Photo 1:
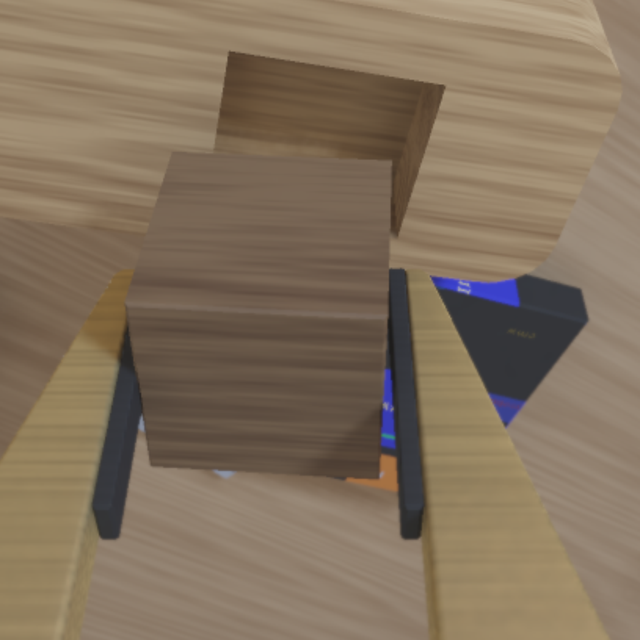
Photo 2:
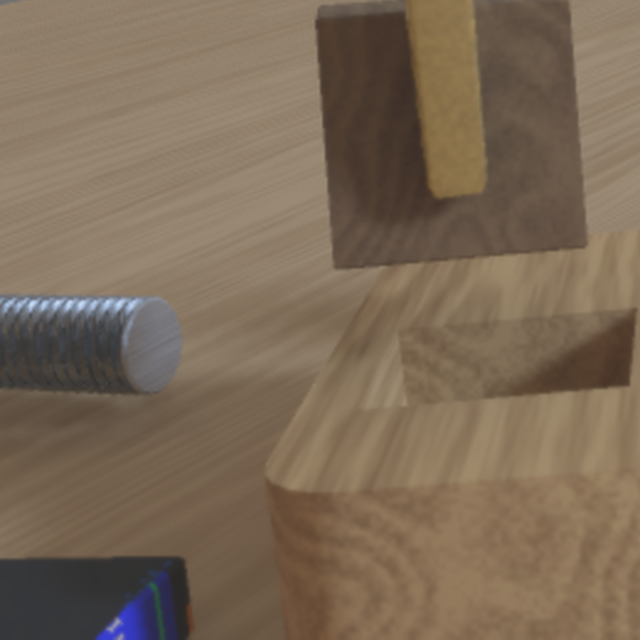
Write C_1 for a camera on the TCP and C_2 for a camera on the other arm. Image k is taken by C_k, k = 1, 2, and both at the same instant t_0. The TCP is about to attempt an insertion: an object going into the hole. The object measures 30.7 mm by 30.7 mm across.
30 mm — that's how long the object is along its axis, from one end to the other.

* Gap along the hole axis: 1.46 cm
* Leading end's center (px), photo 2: (454, 238)
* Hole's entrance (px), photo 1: (319, 151)
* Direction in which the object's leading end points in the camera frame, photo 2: [0.07, 1.00, 0.00]
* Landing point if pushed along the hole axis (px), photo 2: (468, 349)
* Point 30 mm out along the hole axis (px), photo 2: (476, 121)
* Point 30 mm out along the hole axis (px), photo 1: (315, 295)
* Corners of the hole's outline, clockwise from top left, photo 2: (397, 329), (637, 307), (629, 386), (356, 410)
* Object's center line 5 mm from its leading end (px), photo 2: (451, 199)
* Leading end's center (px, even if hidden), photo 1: (284, 237)
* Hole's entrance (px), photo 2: (505, 356)

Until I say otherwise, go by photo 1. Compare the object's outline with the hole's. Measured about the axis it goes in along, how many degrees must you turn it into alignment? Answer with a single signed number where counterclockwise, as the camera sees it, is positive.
-11 degrees

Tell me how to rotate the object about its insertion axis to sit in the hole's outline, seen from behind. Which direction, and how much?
Clockwise, 11 degrees
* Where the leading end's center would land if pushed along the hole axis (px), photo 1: (288, 172)

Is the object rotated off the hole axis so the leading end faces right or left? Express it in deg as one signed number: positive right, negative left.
3

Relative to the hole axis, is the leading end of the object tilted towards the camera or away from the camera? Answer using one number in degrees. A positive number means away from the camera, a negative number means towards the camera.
3

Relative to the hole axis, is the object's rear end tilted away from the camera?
No
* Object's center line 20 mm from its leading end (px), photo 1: (269, 337)

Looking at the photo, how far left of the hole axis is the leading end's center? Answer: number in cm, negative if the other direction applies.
0.47

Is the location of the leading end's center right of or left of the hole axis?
Left

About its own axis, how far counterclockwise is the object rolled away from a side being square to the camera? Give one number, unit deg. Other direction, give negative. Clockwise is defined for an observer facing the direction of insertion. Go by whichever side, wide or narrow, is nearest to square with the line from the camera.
8

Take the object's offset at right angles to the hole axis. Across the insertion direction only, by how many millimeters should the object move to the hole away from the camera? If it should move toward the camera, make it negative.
-4.6 mm

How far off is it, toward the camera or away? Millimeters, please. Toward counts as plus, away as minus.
-4.6 mm

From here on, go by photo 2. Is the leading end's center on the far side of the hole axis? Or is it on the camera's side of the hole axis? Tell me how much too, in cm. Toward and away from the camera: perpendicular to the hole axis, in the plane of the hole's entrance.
0.48 cm to the far side
